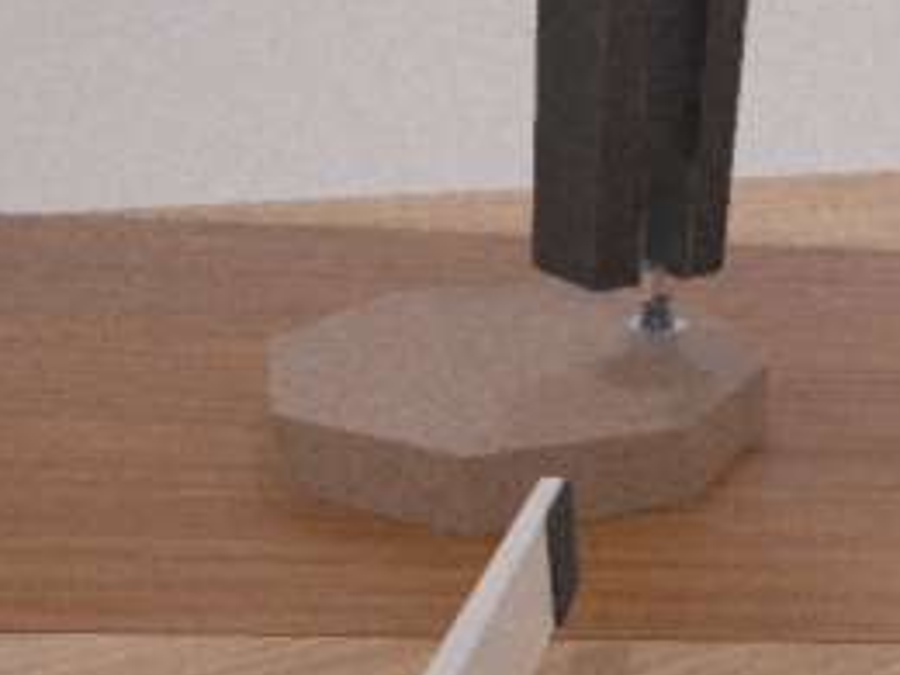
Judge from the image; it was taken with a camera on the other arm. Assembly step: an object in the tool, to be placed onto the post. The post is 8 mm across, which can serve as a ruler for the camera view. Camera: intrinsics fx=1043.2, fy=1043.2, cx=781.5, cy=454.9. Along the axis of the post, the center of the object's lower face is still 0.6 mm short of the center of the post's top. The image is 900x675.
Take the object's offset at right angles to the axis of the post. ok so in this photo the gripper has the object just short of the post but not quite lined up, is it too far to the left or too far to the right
too far to the left
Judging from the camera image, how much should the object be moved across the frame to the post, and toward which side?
6 mm toward the right
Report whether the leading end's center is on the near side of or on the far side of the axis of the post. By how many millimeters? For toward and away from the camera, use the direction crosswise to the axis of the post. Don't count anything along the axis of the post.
Unclear from this view: somewhere between 10 mm to the near side and 2 mm to the far side. I'd look again from closer, or from another side.
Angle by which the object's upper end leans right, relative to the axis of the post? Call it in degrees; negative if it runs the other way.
4
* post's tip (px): (657, 289)
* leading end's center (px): (629, 293)
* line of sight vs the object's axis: 74°
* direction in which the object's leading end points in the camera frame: [-0.12, 0.91, 0.40]
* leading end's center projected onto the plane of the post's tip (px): (629, 296)
